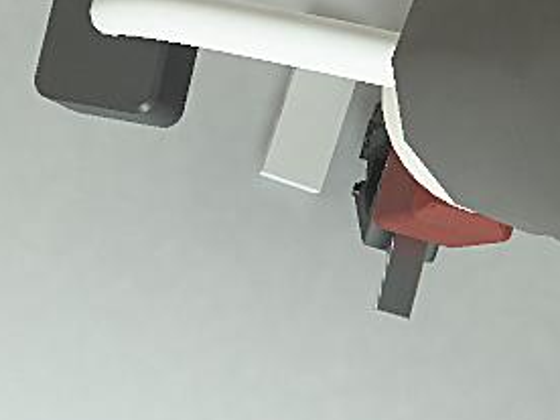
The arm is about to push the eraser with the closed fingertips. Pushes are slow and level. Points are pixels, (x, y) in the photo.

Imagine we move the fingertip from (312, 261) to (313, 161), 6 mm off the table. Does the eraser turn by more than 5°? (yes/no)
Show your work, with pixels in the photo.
In the photo, it goes mostly up.
The center of mass is at (312, 110).
The push's line passes through the center of mass.
Pushing up, through the center of mass, slides it with almost no turn.
Answer: no
